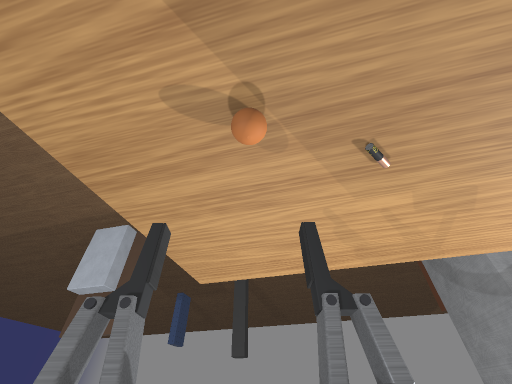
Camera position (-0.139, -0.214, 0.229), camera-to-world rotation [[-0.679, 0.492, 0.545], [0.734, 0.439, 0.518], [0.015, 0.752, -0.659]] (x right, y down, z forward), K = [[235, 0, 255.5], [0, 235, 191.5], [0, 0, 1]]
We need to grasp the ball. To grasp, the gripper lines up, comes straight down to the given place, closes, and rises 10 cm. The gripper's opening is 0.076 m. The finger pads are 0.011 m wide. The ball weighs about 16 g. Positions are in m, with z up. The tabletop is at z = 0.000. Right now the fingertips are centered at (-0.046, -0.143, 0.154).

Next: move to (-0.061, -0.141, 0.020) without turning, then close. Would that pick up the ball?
No

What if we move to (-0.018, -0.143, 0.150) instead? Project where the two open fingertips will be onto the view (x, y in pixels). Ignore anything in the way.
(149, 240) and (265, 239)

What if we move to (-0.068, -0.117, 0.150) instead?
(227, 222) and (354, 221)

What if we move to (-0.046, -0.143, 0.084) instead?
(189, 150) and (287, 150)

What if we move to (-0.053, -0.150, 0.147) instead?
(165, 208) and (298, 207)
